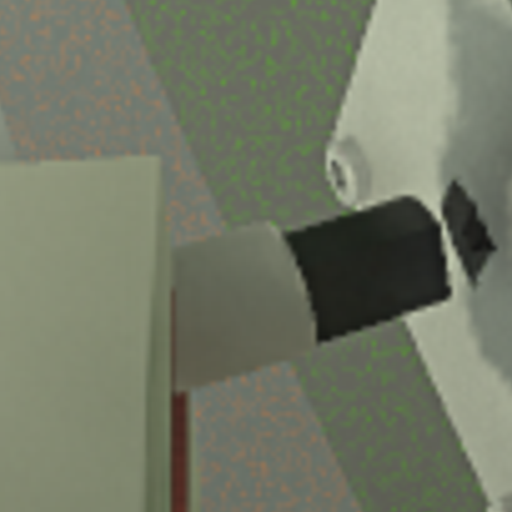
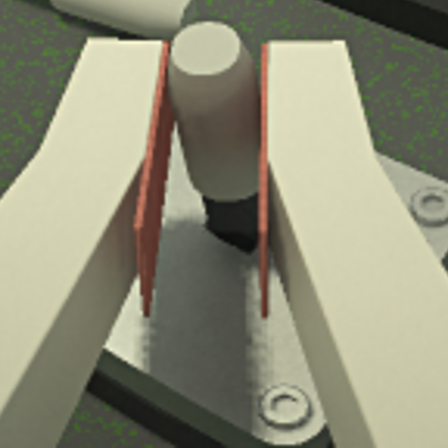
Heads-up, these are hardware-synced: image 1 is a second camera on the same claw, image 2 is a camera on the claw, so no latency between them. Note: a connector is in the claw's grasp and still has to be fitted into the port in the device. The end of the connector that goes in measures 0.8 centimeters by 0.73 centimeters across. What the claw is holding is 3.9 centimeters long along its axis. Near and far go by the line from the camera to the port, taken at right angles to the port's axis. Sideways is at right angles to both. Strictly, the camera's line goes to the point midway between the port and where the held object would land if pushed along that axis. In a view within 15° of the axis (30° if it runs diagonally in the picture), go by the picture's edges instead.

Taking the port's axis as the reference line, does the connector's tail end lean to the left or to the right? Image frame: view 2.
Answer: Left
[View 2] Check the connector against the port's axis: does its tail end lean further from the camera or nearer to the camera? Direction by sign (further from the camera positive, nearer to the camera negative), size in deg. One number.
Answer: 3
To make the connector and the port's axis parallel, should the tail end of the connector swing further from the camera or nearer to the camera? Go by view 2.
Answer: Nearer
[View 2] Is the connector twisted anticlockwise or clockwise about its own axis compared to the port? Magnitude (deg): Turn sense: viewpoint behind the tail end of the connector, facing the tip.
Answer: Anticlockwise, 33 deg
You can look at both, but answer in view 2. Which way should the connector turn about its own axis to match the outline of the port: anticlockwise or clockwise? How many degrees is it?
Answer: Clockwise, 33 deg
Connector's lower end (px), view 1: [430, 239]
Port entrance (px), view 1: [465, 229]
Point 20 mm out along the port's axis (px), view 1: [236, 296]
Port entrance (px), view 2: [240, 222]
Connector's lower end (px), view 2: [239, 212]
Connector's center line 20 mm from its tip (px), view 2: [223, 136]
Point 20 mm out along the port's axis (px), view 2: [235, 154]
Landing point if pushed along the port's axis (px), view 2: [240, 222]
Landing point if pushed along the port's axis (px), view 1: [465, 228]
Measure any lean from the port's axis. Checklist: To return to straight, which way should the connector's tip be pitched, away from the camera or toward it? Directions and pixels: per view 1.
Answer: The tip should be pitched 5° away from the camera.
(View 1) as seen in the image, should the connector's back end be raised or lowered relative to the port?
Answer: it should be raised.
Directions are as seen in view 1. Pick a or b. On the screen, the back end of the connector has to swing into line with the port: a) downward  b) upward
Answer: b
